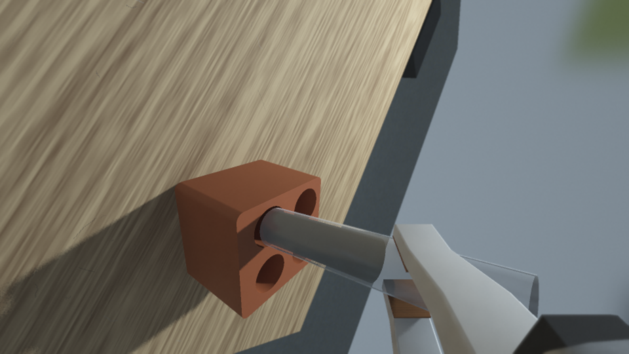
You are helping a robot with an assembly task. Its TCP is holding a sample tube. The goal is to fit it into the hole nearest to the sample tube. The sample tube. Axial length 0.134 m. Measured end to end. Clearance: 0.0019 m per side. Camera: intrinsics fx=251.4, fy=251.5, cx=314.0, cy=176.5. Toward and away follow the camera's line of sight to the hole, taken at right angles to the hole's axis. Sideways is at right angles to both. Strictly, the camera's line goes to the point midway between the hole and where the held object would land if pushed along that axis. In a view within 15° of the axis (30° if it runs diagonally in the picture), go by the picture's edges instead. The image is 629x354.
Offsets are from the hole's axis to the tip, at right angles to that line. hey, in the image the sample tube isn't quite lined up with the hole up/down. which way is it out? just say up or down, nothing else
up
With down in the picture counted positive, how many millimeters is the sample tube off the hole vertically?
-1.1 mm
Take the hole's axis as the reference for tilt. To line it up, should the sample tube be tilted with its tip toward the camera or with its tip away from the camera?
Tilt it 8.2° with its tip toward the camera.
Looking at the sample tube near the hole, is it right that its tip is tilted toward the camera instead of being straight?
No
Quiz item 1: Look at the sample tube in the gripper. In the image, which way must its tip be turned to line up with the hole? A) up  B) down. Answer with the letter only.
A
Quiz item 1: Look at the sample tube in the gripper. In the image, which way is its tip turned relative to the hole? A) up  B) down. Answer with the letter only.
B
